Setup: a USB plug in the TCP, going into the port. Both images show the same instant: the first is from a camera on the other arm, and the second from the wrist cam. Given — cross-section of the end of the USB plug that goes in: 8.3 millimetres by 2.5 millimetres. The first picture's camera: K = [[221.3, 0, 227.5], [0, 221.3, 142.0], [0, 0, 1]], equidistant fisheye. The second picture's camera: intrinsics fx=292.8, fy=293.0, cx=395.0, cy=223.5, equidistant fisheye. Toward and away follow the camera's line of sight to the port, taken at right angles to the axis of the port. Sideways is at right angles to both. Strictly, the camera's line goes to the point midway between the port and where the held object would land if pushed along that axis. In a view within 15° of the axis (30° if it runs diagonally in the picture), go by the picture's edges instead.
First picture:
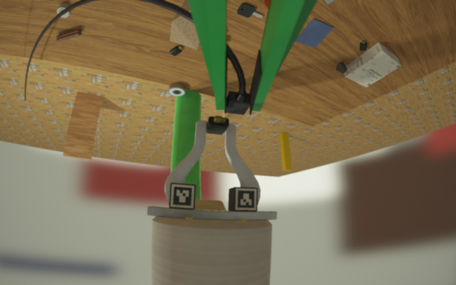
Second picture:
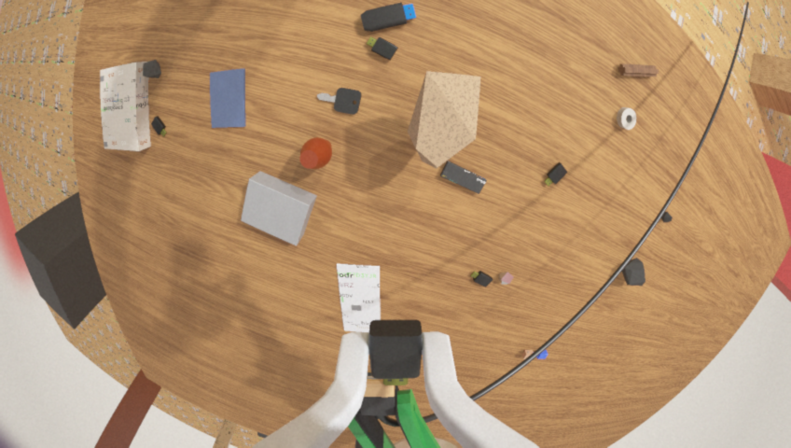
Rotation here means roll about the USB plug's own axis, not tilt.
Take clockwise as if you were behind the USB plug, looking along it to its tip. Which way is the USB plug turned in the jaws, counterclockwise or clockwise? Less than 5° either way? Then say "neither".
neither
